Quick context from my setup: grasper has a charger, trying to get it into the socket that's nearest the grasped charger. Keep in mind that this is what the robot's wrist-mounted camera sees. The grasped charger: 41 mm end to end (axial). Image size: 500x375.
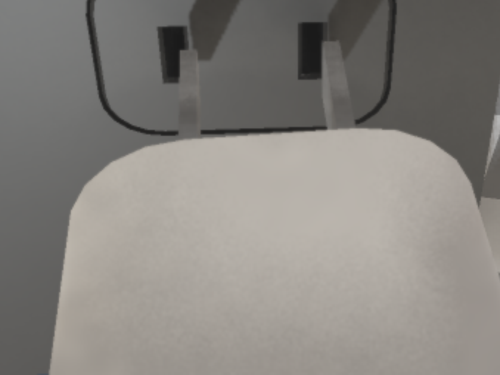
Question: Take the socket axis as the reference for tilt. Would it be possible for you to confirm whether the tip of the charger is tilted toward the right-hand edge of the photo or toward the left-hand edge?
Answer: It is tilted toward the left-hand edge.
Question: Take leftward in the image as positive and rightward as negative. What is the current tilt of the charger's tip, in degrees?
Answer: 2.5°
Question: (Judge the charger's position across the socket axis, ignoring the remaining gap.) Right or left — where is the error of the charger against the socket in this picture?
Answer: Right
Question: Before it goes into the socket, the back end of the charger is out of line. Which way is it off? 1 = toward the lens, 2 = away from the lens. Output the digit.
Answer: 1
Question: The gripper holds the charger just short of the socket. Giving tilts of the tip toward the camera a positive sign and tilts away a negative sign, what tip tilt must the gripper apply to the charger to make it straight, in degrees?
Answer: +6.3°
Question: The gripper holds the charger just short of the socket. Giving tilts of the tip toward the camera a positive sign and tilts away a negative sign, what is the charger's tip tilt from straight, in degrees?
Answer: -6.3°
